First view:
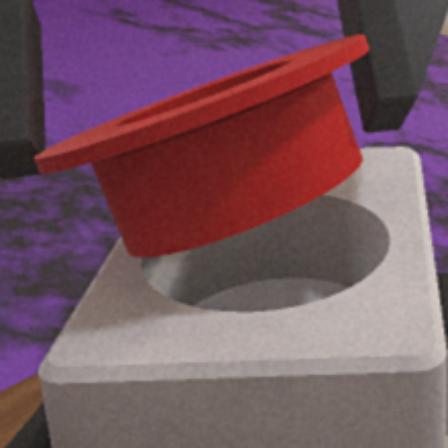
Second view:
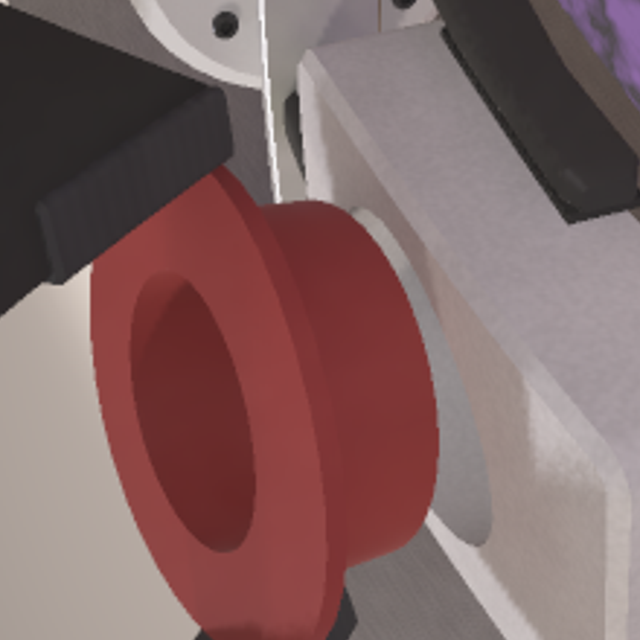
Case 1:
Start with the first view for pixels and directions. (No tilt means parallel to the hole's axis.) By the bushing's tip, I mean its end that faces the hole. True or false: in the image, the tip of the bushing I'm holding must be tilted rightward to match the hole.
False
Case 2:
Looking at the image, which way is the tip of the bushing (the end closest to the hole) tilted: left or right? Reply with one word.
right
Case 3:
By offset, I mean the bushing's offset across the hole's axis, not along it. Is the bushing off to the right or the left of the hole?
It's off to the left.
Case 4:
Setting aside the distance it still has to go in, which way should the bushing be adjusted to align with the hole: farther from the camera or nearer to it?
Farther
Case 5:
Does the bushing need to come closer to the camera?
No.
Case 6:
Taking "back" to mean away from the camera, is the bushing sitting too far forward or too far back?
too far forward
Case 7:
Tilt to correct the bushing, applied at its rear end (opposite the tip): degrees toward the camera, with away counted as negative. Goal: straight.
13°
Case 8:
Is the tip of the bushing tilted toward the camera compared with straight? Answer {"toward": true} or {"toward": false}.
{"toward": true}
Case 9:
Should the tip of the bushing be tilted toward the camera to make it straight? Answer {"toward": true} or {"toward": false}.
{"toward": false}
